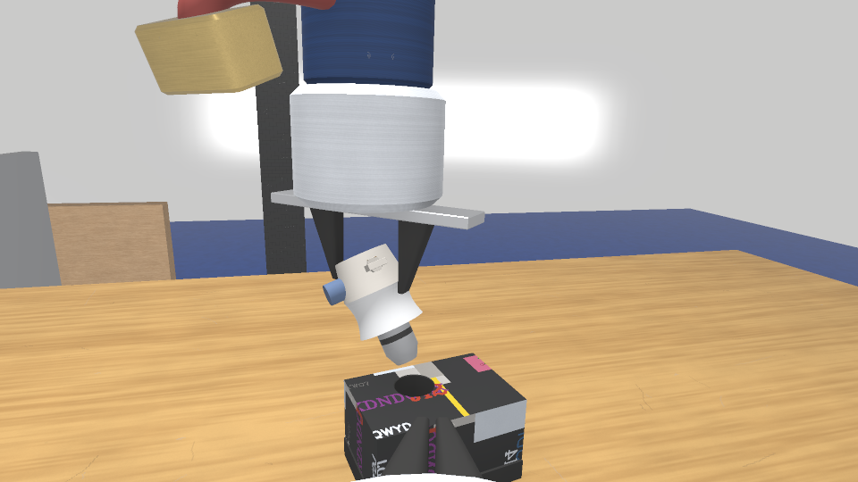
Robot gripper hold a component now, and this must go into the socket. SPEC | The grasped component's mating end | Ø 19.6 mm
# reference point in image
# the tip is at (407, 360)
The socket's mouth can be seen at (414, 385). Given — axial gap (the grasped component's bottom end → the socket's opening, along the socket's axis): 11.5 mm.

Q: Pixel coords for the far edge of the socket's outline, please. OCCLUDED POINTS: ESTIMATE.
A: (414, 374)

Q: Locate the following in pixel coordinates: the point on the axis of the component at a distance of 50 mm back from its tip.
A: (371, 279)

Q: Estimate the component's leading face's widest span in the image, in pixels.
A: 22 px

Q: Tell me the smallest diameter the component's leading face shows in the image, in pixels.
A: 4 px

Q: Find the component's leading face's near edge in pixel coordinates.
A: (405, 363)

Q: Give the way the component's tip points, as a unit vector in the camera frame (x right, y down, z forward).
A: [0.40, 0.91, -0.02]

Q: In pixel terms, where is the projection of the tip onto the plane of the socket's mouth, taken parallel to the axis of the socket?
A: (406, 378)

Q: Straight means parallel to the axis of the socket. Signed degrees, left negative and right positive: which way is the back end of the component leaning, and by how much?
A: -25°

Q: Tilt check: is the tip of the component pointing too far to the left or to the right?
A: right

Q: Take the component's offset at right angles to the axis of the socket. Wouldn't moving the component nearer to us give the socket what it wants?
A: Yes

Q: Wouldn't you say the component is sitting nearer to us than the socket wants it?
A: No

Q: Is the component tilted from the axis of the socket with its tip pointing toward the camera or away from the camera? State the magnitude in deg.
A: Toward, 16 degrees

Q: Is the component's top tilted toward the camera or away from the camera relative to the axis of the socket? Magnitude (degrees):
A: Away, 16 degrees

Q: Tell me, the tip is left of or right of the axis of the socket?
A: Left

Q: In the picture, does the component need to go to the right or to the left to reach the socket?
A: It needs to go to the right.
